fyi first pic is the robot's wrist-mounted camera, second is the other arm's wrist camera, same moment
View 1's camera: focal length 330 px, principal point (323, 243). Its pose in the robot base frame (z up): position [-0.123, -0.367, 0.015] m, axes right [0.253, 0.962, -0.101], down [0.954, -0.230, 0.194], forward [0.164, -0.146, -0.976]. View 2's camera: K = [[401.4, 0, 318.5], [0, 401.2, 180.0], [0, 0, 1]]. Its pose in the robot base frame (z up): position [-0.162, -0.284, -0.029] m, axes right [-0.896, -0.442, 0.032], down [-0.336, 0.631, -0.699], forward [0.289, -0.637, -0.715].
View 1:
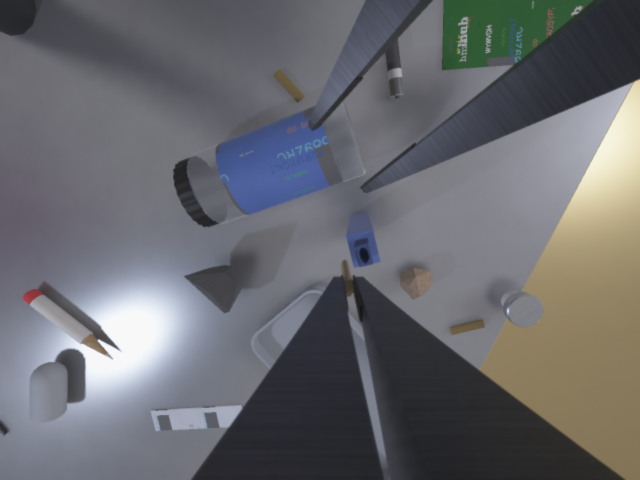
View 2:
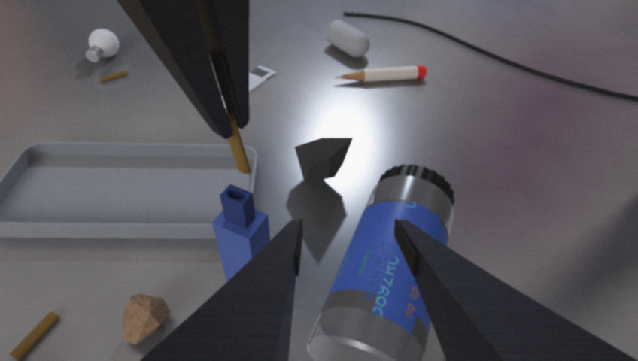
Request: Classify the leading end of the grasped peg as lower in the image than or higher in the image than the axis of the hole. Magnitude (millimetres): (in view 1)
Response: Lower, 5.4 mm
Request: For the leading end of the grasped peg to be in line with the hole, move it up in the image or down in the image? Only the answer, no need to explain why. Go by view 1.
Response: Up
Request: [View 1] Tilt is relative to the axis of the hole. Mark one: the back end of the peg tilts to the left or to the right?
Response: right
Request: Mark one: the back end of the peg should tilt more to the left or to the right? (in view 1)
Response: left
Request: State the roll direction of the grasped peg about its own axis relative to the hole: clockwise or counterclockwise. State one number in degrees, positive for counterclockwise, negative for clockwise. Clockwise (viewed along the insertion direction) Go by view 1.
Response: -15
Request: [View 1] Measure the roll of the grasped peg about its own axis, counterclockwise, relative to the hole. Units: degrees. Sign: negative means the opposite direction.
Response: -15
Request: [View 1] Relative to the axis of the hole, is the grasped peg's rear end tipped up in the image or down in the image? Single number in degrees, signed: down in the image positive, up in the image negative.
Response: 4
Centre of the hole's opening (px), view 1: (363, 255)
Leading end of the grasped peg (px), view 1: (344, 267)
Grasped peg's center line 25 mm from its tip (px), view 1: (348, 284)
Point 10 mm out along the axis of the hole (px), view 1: (364, 260)
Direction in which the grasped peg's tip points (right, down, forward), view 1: [0.00, -0.26, 0.97]
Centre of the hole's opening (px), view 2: (236, 193)
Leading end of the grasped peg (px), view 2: (244, 169)
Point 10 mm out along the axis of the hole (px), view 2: (233, 177)
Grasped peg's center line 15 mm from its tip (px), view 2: (236, 143)
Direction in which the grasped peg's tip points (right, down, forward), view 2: [0.08, 0.67, 0.74]
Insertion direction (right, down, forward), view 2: [-0.03, 0.70, 0.71]
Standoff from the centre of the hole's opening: 4.0 mm
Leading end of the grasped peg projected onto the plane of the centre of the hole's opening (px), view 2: (244, 175)
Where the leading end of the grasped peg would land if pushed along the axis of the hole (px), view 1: (344, 265)
